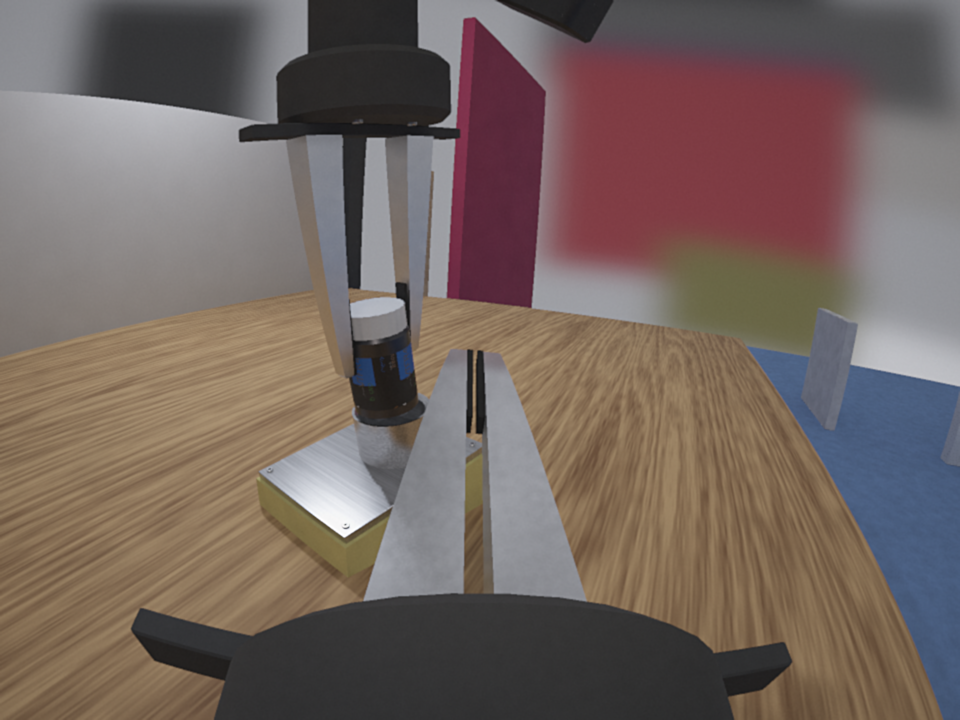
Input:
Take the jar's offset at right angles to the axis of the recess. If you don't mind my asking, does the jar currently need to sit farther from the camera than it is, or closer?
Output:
farther
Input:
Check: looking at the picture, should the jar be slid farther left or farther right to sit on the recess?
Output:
Farther right
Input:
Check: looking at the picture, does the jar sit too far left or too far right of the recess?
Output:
Too far left
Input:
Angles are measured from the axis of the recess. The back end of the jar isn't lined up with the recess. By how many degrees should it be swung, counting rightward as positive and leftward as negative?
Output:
+2°
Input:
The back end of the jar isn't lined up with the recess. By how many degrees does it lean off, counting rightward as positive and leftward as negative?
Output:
-2°
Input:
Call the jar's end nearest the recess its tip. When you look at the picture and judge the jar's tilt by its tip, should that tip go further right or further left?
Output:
The tip should go further left.
